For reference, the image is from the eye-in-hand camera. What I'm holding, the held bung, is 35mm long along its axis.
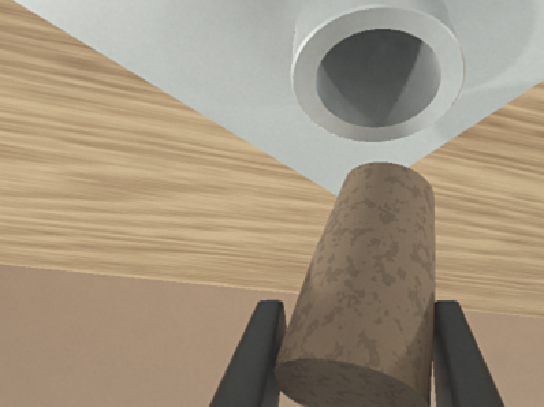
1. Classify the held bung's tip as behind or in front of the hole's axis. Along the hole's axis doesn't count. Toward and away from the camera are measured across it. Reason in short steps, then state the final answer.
Tip at [388, 193], hole at [379, 82]
Gap along the axis ≈ 5.4 mm
Pushed straight in, it lands at [385, 171]
Its miss has a component of 89.3 px away from the viewer
Scale that way ≈ 3.81 px/mm
Offset = 89.3 / 3.81 = 23.4 mm
=> behind

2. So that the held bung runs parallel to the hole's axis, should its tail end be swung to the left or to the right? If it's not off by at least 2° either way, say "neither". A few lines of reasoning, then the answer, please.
Tip at [388, 193]
30 mm back along its center line: [356, 356]
If it were straight, that would be at [409, 359]
The difference has a component of 52.2 px to the left
At about 6.87 px/mm, that's 52.2 / 6.87 = 7.6 mm
Its tail end leans asin(7.6 / 30) = 15° that way, so its tip points to the right
=> right

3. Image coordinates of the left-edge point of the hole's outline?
[316, 90]

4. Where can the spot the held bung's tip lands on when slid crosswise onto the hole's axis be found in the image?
[382, 102]
